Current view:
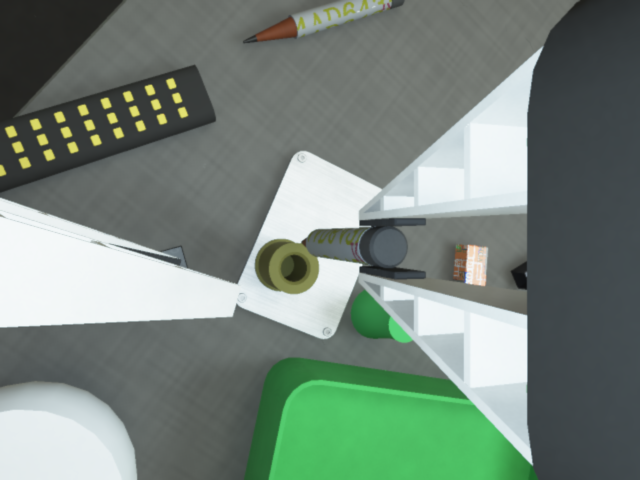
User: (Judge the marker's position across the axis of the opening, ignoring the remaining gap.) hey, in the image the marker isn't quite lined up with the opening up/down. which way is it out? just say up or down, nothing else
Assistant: up

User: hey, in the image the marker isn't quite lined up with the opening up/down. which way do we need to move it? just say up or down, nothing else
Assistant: down

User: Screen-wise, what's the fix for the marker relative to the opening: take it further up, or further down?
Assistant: Take it further down on the screen.

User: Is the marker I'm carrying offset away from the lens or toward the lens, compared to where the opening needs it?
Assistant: It's offset away from the lens.
